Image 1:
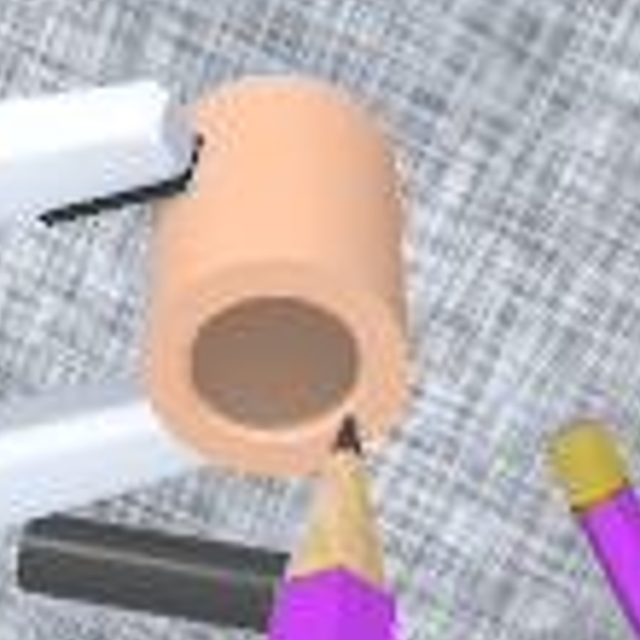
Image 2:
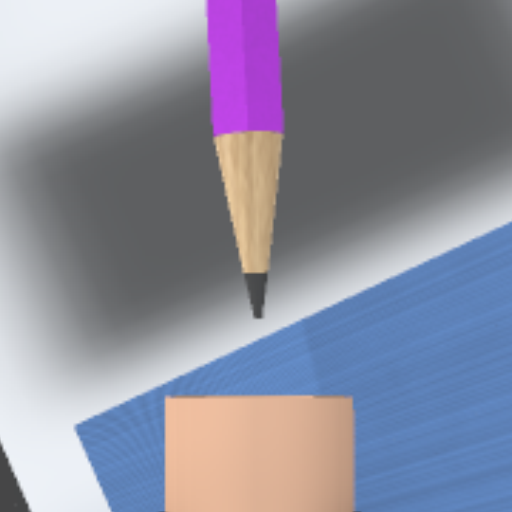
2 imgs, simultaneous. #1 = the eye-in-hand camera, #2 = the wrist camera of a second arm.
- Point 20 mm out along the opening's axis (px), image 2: x=259, y=240

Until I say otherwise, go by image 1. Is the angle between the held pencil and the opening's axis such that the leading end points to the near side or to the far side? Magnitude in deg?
Far side, 1 degree
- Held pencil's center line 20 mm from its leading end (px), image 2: x=250, y=169
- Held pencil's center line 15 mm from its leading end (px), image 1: x=338, y=535
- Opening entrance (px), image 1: x=275, y=371
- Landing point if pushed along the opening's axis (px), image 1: x=346, y=345
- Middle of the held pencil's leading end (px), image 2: x=258, y=318
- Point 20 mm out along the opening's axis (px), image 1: x=274, y=522
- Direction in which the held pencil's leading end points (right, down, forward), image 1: [0.07, -0.72, 0.69]
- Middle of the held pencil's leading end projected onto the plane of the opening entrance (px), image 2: x=258, y=395

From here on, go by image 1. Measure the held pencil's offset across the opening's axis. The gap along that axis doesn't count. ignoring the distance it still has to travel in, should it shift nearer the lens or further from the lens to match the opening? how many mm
further from the lens, 2.8 mm

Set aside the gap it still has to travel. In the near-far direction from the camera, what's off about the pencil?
It's too near the camera.

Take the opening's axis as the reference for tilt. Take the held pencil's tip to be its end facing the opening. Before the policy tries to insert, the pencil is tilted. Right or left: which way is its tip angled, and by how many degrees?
Right, 4 degrees

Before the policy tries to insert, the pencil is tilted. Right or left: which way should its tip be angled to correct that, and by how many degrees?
Left, 4 degrees
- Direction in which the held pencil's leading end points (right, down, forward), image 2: [0.05, 1.00, -0.01]
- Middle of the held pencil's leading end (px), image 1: x=349, y=420
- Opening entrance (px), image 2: x=259, y=396

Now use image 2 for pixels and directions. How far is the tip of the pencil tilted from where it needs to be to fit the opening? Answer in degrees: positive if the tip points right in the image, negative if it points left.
+3°

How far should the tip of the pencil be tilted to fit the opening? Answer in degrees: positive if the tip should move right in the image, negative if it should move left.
-3°

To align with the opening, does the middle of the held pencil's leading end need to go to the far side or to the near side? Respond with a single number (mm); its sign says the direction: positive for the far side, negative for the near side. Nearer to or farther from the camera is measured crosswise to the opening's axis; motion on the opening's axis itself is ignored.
-7.0

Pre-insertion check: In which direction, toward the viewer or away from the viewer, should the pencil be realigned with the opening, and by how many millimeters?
Toward the viewer, 7.0 mm
